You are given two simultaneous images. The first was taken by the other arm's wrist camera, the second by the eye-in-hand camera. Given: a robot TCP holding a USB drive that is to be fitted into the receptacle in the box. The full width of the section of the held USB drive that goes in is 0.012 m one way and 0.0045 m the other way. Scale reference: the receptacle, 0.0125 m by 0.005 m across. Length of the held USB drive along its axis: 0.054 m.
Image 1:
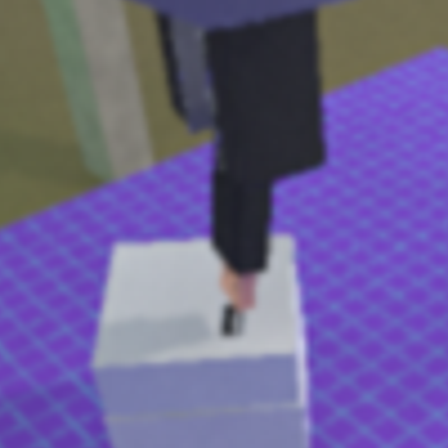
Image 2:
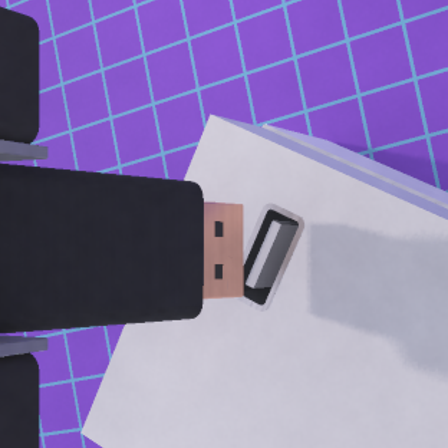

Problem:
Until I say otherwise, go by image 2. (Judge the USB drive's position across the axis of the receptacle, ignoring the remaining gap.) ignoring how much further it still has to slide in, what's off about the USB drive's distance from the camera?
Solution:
it's too far
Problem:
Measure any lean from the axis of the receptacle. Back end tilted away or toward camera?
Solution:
away
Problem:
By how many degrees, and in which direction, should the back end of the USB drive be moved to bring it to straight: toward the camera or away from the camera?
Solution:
9°, toward the camera
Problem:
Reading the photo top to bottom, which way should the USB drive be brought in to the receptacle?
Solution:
Toward the bottom
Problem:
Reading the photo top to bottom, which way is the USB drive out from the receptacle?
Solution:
Toward the top
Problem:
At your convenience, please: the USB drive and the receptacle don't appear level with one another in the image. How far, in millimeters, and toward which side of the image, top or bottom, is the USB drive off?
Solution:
Toward the top, 1.0 mm
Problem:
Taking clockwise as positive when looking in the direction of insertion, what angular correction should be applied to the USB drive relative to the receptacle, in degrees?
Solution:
25°
